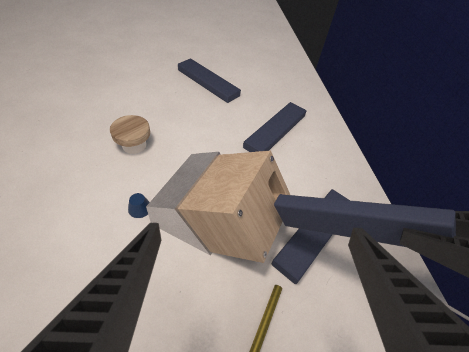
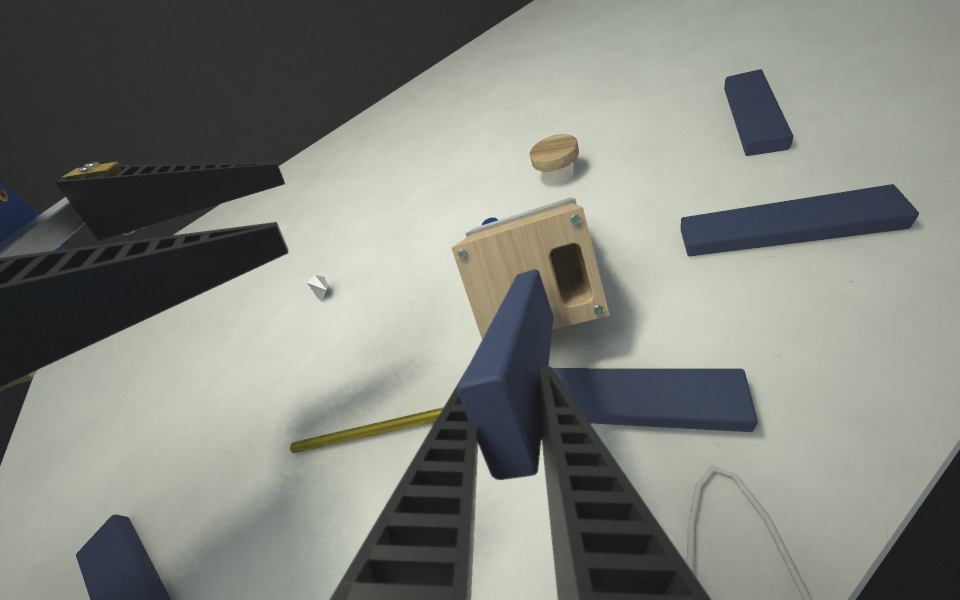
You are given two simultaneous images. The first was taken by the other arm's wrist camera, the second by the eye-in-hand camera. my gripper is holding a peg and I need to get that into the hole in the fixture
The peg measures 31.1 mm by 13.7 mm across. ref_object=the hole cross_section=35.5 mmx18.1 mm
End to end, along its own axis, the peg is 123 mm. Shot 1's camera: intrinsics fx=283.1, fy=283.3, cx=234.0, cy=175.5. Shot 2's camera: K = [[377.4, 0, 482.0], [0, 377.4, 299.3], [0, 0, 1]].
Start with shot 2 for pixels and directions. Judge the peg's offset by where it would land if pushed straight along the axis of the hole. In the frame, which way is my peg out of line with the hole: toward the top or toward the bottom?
bottom

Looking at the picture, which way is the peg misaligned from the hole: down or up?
Down

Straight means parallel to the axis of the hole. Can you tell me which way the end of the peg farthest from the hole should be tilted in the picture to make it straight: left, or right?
Right

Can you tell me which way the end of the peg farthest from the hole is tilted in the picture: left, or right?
Left

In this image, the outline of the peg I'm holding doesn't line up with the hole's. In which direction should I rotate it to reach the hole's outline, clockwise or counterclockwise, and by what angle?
Clockwise, 2°.

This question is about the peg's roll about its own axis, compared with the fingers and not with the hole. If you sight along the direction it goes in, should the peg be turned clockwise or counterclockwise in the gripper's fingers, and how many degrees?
Clockwise, 21 degrees

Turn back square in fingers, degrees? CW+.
+21°

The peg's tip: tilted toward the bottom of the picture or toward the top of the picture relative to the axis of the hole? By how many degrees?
1° up

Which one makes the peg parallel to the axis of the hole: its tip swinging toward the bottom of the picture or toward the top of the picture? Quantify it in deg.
1° down
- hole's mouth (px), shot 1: (278, 189)
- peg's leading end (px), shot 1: (282, 210)
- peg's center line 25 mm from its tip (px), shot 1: (307, 213)
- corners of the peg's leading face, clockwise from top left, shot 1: (279, 194), (290, 215), (285, 225), (273, 204)
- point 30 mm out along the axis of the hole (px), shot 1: (307, 190)
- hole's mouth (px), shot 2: (571, 275)
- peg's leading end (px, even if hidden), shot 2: (534, 296)
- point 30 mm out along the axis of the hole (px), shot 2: (576, 288)
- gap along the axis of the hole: 1.22 cm
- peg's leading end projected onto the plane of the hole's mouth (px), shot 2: (534, 291)
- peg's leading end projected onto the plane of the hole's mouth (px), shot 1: (270, 209)

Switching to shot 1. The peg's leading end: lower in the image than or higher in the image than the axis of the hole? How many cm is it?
1.89 cm lower

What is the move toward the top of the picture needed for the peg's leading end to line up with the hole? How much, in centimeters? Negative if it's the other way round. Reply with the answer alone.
1.89

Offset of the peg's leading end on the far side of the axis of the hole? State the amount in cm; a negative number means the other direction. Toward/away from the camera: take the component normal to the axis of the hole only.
-1.32

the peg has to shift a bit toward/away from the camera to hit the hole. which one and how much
away, 13.2 mm
